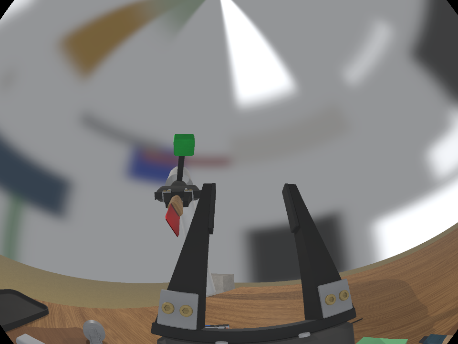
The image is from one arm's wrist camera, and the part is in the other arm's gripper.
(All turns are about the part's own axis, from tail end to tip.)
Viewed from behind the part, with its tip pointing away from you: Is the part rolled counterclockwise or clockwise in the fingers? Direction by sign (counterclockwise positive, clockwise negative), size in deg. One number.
-27
